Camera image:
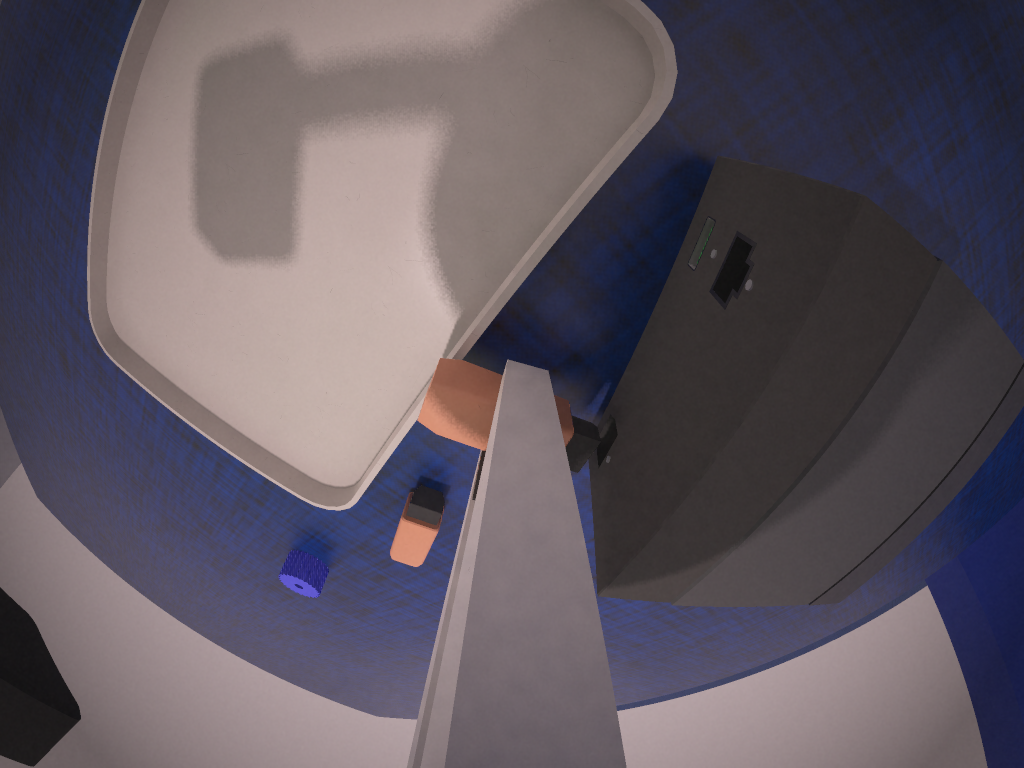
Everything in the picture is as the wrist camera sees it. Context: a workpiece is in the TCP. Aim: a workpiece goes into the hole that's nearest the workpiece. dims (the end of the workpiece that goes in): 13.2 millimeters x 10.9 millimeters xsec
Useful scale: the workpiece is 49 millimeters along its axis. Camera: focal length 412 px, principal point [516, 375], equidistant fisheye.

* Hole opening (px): [606, 438]
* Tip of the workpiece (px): [587, 445]
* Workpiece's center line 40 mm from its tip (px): [458, 399]
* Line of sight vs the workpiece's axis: 65.4 deg
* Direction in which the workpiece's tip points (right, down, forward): [0.91, 0.35, 0.21]
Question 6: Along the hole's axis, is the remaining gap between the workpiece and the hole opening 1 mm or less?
No
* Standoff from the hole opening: 4.6 mm
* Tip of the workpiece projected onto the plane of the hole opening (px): [601, 449]
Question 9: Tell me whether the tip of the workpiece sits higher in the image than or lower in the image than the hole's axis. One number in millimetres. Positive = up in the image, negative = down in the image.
-3.2
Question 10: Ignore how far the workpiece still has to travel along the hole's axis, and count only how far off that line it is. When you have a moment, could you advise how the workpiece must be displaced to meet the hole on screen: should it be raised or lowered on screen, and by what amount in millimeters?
Raised, 3.2 mm
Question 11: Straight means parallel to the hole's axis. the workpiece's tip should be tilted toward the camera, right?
yes
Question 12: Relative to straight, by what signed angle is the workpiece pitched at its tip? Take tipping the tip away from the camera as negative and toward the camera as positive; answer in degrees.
-7.8°
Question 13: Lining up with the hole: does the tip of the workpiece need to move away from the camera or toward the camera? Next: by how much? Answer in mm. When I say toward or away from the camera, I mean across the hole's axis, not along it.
Toward, 1.6 mm
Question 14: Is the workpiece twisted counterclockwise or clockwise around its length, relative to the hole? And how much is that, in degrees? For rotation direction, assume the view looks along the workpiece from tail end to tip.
Counterclockwise, 3.0 deg
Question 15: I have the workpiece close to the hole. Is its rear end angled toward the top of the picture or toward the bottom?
Top
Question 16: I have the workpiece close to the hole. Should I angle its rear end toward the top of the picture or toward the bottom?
Bottom
